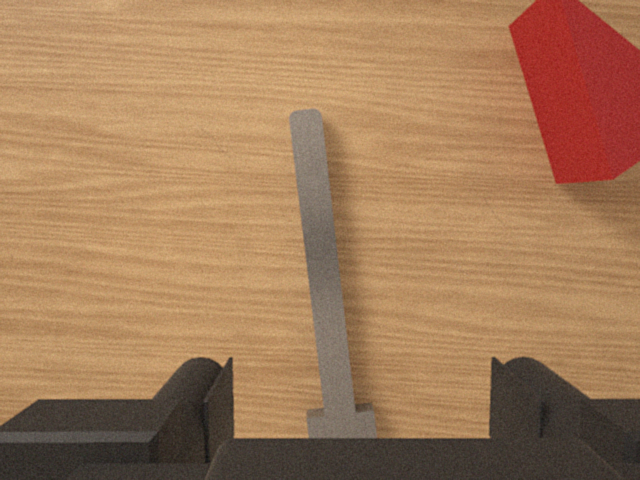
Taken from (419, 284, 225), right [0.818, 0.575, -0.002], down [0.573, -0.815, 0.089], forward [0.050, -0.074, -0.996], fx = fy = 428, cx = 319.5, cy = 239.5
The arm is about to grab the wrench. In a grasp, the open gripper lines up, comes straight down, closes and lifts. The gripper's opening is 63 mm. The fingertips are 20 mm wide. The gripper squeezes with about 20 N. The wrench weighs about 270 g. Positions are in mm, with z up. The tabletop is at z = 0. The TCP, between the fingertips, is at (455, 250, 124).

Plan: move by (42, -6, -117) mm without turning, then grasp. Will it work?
No

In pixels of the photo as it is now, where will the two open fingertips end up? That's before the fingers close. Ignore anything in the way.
(339, 348) and (459, 348)

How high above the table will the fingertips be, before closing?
7 mm

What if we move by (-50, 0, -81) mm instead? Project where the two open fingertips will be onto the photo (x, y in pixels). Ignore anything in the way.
(176, 246) and (322, 246)

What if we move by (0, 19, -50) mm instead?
(291, 292) and (466, 292)

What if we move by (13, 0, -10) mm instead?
(280, 405) and (512, 405)

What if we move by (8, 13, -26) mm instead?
(296, 337) and (502, 336)

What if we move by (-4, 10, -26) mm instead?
(258, 324) and (465, 324)
